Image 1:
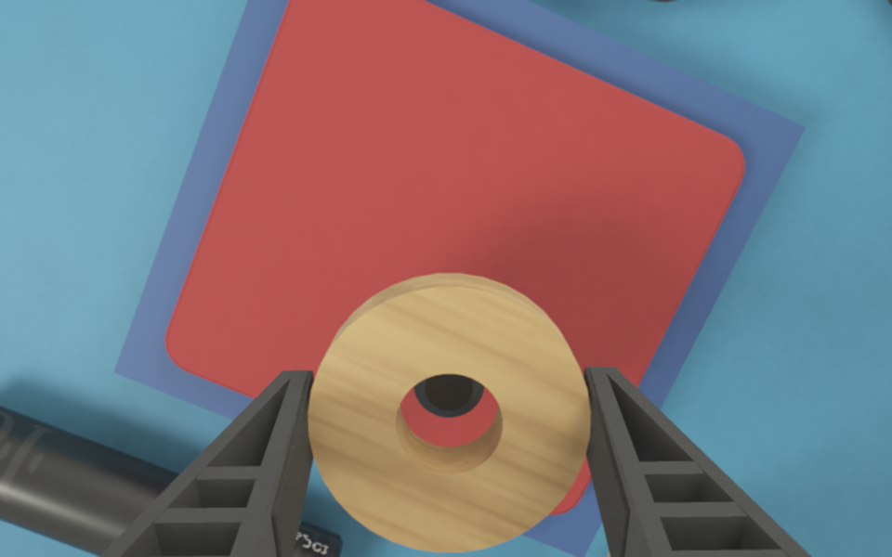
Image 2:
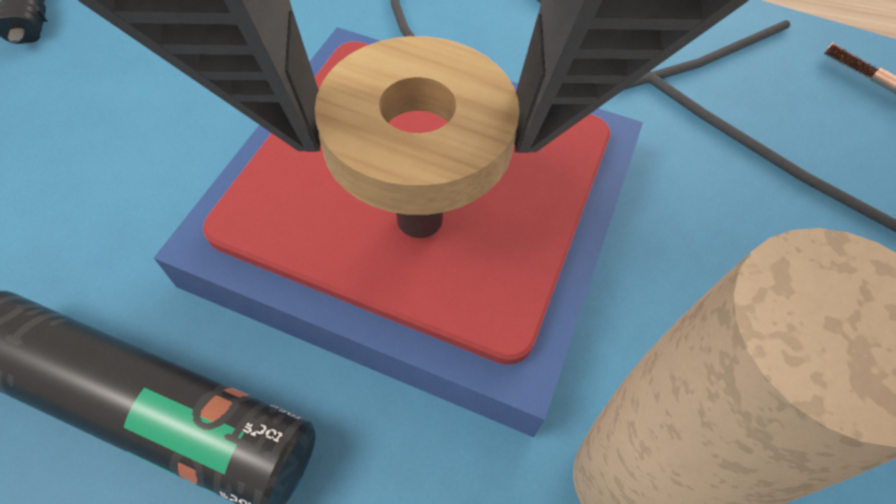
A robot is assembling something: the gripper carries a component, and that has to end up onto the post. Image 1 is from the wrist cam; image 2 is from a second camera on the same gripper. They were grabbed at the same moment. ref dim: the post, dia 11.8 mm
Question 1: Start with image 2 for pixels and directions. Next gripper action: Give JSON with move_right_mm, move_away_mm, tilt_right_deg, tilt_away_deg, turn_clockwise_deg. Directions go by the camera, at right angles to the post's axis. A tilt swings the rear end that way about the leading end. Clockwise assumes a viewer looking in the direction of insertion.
{"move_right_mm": 0.0, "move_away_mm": -0.4, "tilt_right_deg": 0, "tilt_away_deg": 0, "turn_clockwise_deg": 0}
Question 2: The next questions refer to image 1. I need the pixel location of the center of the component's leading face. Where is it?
(449, 400)
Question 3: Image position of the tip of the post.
(449, 388)
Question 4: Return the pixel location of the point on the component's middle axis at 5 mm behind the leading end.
(449, 412)
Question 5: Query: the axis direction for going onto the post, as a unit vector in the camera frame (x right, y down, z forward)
[0.00, -0.21, 0.98]
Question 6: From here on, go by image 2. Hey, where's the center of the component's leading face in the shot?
(418, 137)
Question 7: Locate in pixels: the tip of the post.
(418, 159)
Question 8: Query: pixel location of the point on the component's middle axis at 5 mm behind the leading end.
(418, 120)
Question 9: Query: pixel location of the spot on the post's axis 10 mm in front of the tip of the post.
(417, 127)
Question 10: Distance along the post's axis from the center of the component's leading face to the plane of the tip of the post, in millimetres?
6.6 mm
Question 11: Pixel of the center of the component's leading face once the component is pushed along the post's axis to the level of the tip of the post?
(418, 157)
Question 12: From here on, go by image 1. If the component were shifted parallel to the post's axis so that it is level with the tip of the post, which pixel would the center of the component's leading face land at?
(449, 385)
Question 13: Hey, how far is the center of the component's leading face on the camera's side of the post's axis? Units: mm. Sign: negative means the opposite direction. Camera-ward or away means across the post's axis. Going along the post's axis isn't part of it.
0.4
